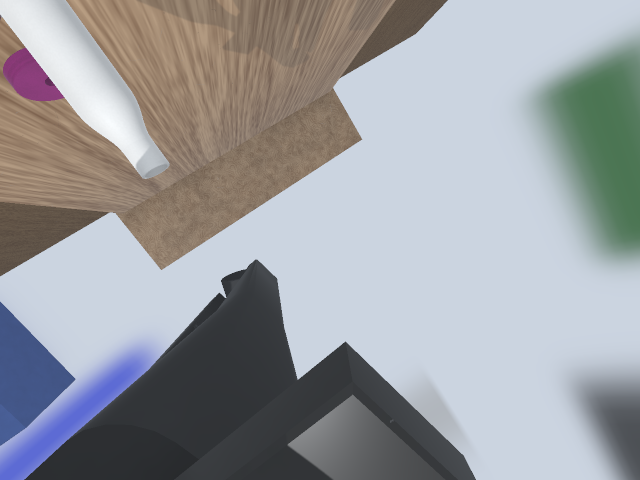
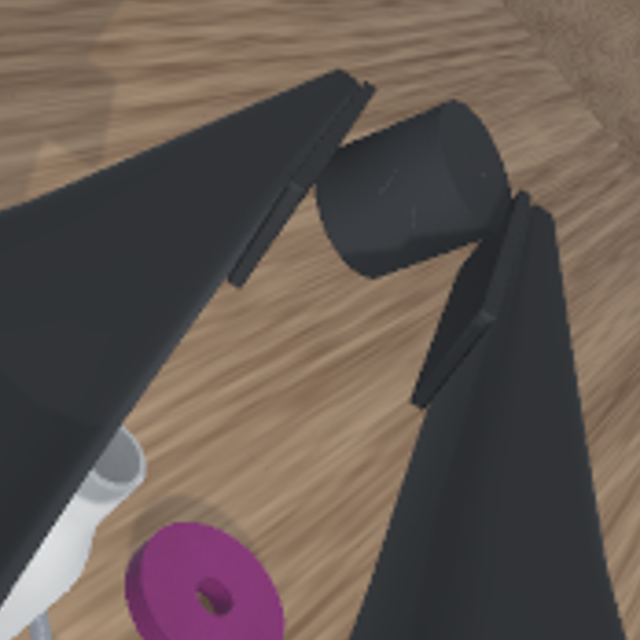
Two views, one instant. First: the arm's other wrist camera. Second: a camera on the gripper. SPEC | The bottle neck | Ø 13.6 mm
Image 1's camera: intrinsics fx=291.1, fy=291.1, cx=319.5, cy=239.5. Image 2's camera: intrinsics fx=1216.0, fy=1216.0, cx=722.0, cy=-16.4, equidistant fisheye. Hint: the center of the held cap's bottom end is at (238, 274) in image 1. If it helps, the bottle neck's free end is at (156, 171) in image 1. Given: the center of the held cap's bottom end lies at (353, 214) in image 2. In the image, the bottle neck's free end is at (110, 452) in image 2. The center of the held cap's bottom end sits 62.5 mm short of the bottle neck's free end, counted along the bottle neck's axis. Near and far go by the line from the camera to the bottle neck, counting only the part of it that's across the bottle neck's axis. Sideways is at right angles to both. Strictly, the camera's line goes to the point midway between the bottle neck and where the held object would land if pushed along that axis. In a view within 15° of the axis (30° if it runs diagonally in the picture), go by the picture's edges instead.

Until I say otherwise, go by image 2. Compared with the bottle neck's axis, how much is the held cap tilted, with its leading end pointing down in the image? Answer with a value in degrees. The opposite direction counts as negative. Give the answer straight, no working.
-19
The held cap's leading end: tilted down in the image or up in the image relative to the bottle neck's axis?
Up
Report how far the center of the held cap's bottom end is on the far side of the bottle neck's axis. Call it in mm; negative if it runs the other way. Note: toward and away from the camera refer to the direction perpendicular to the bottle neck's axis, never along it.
3.7
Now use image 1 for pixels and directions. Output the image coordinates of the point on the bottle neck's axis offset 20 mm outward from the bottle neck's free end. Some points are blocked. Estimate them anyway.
(183, 207)
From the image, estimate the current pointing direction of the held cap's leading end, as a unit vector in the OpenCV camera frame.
[-0.24, -0.95, -0.19]
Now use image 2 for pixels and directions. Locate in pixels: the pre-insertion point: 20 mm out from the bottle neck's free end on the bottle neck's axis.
(175, 391)
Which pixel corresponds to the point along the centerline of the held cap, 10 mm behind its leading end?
(414, 190)
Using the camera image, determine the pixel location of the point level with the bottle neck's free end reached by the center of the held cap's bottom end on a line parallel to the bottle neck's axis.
(119, 437)
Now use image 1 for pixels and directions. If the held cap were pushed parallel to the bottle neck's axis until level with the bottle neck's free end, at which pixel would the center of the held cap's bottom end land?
(161, 170)
